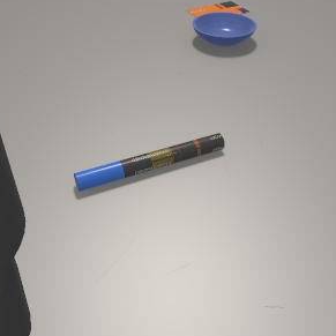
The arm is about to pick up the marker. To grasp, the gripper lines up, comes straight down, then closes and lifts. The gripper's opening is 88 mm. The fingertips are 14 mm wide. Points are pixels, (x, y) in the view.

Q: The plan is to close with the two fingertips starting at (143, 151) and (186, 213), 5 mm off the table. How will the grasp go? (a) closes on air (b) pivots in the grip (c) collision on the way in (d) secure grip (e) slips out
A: d
